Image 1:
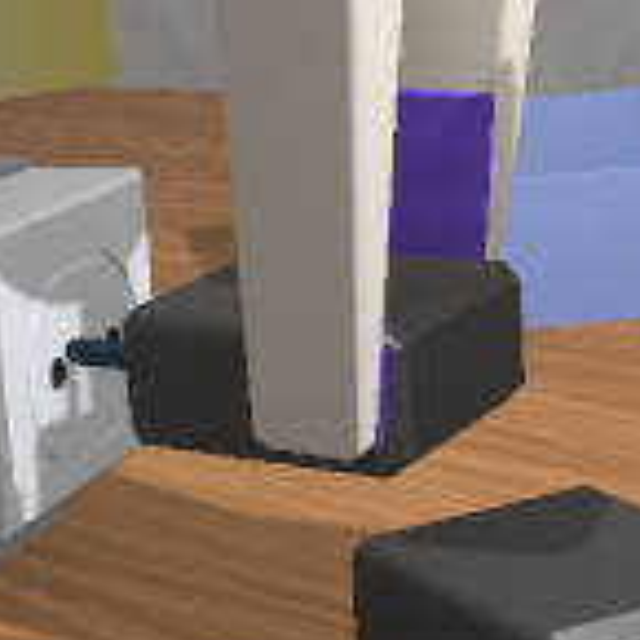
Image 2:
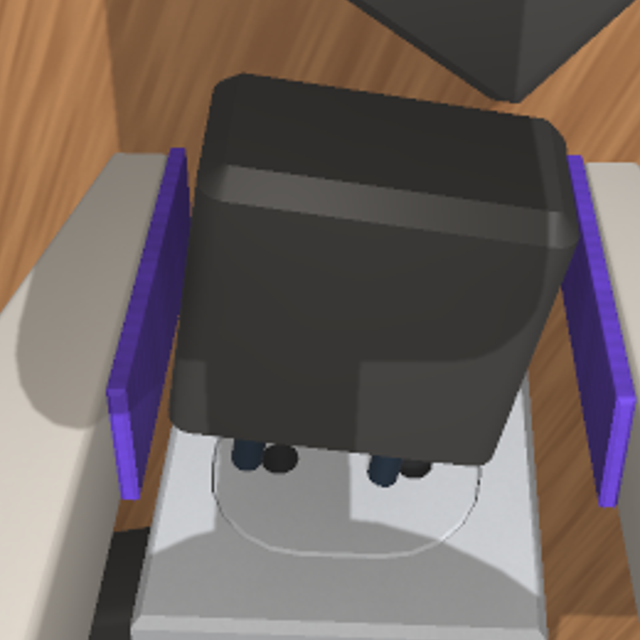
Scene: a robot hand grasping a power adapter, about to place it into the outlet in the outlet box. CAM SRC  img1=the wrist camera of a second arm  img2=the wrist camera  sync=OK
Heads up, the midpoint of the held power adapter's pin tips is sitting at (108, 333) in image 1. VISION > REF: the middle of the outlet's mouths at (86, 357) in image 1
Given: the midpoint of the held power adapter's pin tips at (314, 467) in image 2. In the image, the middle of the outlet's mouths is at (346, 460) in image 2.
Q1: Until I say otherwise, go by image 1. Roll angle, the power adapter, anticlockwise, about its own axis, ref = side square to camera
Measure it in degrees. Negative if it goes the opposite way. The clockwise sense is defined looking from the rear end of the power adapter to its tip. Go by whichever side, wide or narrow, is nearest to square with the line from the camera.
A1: +19
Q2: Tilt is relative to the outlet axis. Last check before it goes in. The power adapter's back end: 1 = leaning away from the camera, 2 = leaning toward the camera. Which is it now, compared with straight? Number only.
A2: 2
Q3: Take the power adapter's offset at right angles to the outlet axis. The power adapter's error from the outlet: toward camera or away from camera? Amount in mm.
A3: Away from camera, 3.3 mm.
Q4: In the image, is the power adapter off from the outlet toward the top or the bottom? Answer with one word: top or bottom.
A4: top
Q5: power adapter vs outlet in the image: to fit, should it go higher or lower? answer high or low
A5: low
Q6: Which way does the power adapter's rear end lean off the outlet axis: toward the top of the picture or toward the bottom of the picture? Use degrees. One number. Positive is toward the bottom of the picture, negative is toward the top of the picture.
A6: +2
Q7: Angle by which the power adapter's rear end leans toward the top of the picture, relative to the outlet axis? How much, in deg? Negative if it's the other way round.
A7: -2
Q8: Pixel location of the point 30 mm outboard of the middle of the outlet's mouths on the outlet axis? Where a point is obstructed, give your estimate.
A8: (265, 367)
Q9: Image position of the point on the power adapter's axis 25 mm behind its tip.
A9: (243, 346)
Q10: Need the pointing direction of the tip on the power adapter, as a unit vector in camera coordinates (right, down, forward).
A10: [-0.74, -0.09, 0.67]
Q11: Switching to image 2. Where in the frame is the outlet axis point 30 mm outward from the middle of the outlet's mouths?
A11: (346, 315)
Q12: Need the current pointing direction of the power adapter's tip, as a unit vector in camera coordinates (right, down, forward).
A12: [-0.19, 0.77, 0.61]
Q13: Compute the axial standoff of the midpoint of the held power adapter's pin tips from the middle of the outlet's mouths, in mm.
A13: 2.0
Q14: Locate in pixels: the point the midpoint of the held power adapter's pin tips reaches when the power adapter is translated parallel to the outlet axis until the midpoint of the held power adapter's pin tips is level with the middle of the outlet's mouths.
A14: (314, 476)
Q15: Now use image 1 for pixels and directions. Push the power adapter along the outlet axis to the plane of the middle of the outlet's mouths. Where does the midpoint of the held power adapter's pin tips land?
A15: (96, 333)
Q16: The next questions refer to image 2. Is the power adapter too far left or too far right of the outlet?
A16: left
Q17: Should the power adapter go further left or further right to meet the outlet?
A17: right
